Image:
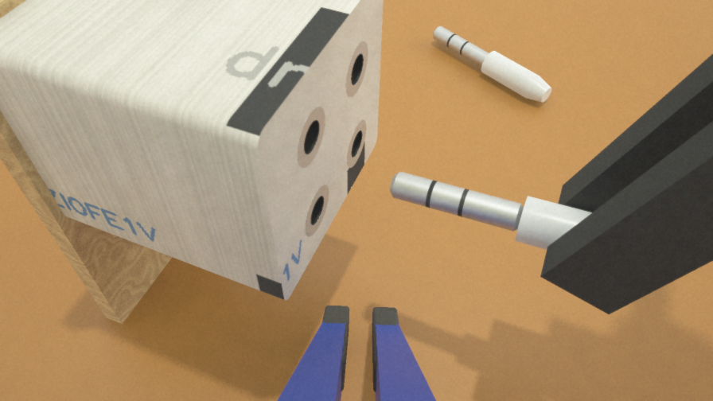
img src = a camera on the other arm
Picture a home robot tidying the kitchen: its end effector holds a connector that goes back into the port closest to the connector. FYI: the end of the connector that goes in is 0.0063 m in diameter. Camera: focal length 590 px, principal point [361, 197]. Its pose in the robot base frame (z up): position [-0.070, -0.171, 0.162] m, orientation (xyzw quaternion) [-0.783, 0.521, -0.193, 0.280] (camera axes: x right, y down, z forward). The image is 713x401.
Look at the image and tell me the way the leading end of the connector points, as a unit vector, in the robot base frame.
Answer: [0.01, 1.00, -0.08]
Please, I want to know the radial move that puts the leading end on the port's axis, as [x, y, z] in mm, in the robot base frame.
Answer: [6.2, 0.0, 2.7]
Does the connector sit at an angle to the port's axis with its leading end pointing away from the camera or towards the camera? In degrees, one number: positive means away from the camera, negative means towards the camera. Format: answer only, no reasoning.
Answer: 4
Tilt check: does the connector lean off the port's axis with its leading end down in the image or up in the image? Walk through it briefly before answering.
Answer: Leading end at [393, 183]
30 mm back along its center line: [521, 218]
If it were straight, that would be at [520, 223]
The difference has a component of 5.4 px up in the image
At about 4.55 px/mm, that's 5.4 / 4.55 = 1.2 mm
Its rear end leans asin(1.2 / 30) = 2° that way, so its leading end points down in the image
Final answer: Down
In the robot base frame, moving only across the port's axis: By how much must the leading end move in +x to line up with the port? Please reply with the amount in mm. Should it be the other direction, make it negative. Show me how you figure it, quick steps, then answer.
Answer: Move down in the image ≈ -6.4 mm, along [-0.75, 0.00, -0.66]
Move away from the camera ≈ 2.1 mm, along [0.66, 0.00, -0.75]
x: -6.4 × -0.75 + 2.1 × 0.66 = 6.2 mm
Final answer: 6.2
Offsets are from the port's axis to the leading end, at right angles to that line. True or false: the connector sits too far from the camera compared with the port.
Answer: False
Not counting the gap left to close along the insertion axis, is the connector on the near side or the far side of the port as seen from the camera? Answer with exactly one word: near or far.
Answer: near
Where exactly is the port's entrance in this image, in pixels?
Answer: [356, 143]
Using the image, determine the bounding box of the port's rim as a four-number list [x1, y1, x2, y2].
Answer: [351, 130, 362, 157]
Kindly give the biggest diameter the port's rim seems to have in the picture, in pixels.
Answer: 28
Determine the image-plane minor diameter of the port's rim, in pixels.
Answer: 8
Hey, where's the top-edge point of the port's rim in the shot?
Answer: [360, 130]
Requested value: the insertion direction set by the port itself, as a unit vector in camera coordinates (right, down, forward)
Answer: [-0.92, -0.30, 0.24]
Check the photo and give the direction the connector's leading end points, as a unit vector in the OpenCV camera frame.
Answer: [-0.92, -0.26, 0.31]
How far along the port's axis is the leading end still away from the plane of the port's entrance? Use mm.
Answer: 11.9 mm
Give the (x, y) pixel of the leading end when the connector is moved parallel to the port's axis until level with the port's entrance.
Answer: [346, 168]
